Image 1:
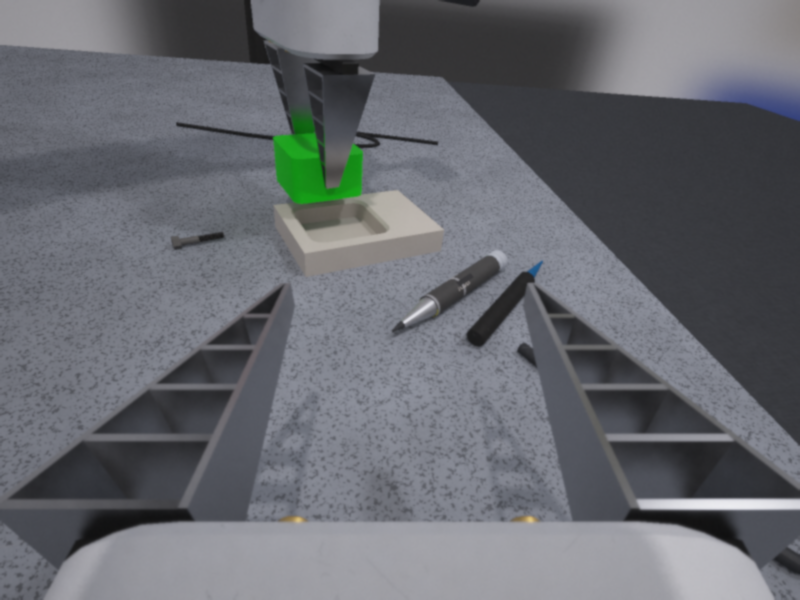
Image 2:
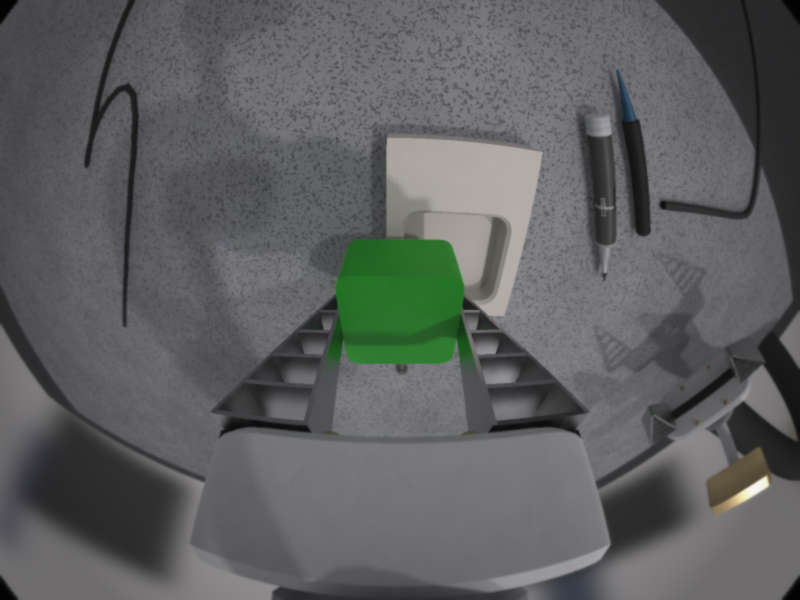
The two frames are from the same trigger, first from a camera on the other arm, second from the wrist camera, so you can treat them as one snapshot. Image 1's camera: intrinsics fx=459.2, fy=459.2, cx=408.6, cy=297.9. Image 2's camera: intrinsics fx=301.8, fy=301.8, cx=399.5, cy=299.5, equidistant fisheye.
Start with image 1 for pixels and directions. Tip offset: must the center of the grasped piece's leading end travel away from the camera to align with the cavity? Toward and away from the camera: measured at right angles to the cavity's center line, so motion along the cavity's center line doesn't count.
No
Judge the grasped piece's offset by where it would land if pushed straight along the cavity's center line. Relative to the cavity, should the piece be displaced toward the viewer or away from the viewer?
Toward the viewer
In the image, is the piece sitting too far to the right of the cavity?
No
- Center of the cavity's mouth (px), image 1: (339, 219)
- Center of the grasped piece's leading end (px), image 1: (318, 186)
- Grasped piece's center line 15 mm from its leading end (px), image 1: (318, 166)
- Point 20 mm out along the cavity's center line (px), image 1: (340, 192)
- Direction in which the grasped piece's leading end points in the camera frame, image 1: [-0.09, 0.81, 0.58]
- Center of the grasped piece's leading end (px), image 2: (399, 284)
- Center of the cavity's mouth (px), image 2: (453, 262)
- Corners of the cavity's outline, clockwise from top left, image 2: (404, 213), (510, 219), (491, 302), (402, 301)
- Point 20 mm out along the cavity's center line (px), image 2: (459, 284)
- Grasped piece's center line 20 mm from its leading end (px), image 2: (399, 310)
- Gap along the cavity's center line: 13.5 mm
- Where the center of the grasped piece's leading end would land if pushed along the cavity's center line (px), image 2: (399, 270)
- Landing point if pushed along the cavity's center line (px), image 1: (319, 203)
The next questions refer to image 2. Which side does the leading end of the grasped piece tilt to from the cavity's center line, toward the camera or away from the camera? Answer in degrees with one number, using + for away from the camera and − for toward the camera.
0
